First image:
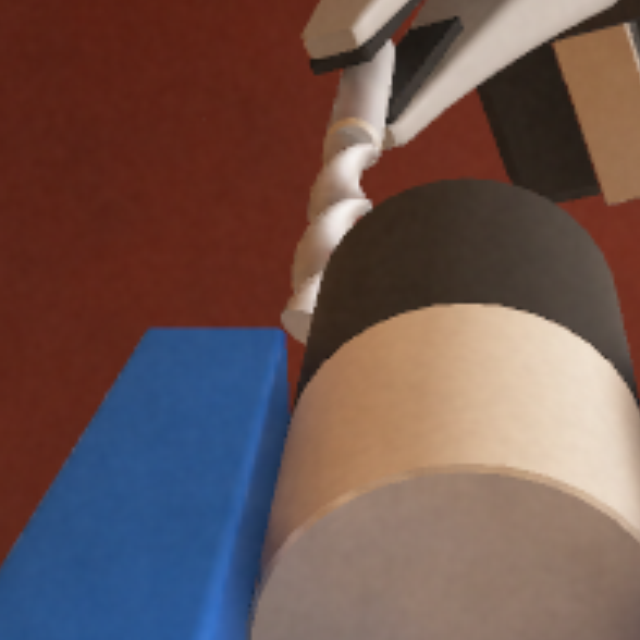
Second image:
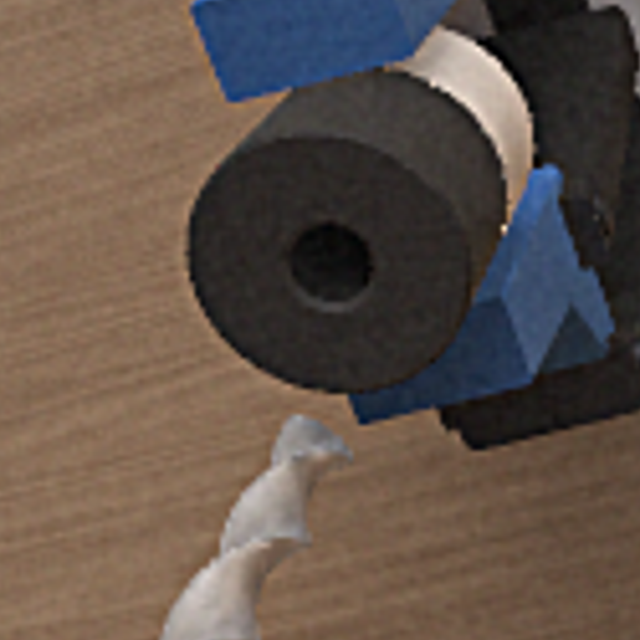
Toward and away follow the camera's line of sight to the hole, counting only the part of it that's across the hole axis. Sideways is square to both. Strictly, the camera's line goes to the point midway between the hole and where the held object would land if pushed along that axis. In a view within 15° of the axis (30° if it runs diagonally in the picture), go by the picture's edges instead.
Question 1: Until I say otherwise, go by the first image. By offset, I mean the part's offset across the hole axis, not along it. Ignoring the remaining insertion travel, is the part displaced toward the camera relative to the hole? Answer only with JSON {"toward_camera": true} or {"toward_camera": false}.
{"toward_camera": false}
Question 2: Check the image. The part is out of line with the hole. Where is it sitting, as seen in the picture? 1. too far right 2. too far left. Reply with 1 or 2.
2
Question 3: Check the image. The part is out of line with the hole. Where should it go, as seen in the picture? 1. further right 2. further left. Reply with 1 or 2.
1
